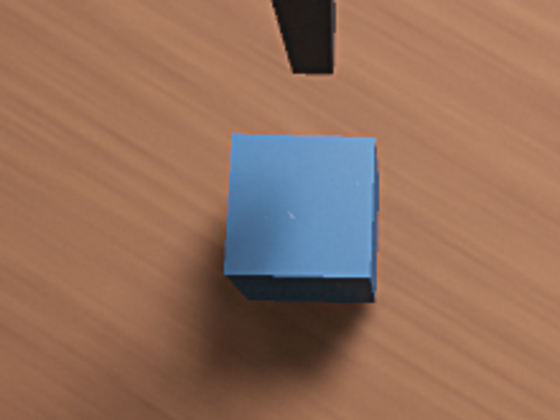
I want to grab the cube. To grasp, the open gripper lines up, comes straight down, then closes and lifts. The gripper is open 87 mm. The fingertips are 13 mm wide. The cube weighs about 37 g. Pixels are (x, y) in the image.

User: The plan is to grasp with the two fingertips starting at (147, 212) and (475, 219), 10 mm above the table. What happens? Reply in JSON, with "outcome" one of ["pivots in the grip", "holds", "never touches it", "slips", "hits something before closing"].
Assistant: {"outcome": "holds"}
